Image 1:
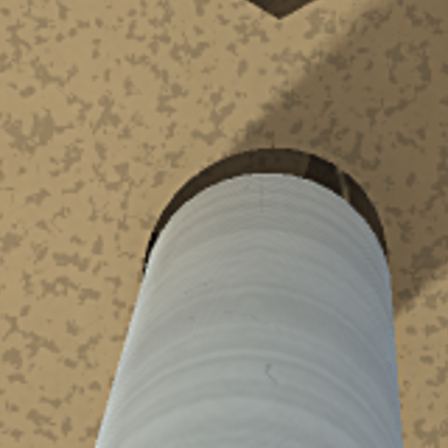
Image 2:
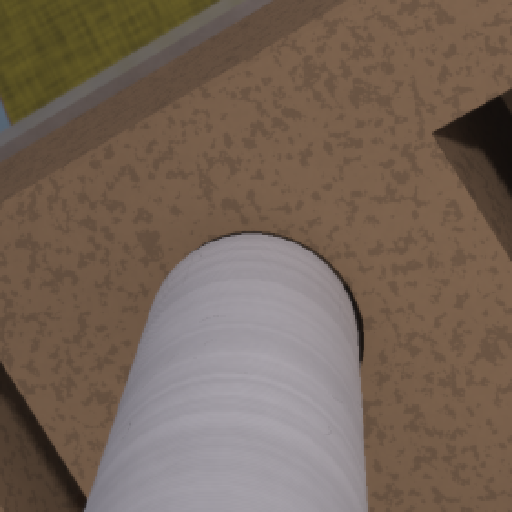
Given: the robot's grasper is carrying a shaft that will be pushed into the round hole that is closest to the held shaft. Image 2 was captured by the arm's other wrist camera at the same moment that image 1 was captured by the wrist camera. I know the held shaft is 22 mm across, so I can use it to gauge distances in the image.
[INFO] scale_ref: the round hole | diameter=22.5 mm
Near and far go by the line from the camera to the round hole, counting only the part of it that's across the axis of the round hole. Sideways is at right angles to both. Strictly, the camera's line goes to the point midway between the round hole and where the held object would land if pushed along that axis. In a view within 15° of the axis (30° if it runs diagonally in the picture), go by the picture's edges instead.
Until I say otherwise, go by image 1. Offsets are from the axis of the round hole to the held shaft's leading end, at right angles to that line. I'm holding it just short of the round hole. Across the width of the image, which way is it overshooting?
To the left.

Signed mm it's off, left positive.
1 mm

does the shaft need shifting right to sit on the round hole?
yes

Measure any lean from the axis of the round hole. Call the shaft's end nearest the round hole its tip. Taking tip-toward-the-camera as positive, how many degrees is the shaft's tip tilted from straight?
-5 degrees

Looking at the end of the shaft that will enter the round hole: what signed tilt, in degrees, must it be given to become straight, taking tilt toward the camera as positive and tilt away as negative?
5°

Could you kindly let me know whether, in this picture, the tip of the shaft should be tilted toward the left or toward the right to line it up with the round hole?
The tip should be tilted toward the left.

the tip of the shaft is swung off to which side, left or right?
right

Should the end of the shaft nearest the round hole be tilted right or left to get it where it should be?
left
